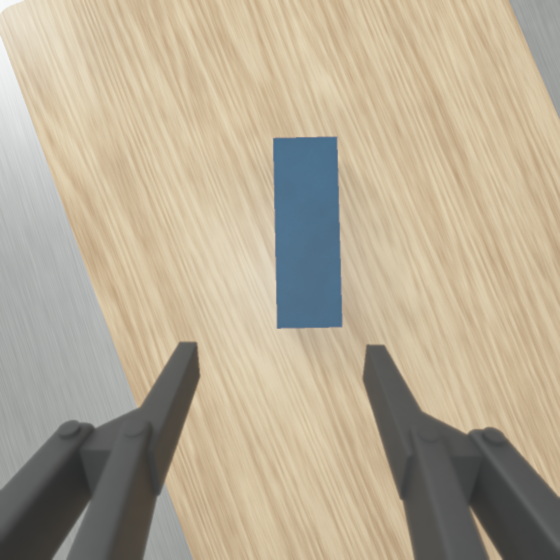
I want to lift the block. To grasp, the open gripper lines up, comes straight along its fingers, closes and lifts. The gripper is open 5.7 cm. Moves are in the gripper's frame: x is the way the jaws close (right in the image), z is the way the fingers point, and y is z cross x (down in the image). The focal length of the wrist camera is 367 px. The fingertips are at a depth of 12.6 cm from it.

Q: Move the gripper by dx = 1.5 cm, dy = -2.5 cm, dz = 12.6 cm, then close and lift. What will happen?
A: It's held firmly, and lifts cleanly.

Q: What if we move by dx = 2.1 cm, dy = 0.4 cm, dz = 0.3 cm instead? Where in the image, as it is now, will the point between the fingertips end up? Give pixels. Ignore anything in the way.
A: (339, 367)

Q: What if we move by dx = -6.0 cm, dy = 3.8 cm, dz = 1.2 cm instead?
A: (136, 418)

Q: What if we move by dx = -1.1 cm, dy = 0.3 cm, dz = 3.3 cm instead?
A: (257, 322)

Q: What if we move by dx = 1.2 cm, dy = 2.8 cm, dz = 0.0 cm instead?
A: (312, 423)

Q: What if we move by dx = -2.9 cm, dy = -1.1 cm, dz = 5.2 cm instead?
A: (221, 274)

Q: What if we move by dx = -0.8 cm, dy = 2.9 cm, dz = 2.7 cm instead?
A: (262, 380)

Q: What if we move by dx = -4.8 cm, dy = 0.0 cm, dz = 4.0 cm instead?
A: (175, 306)
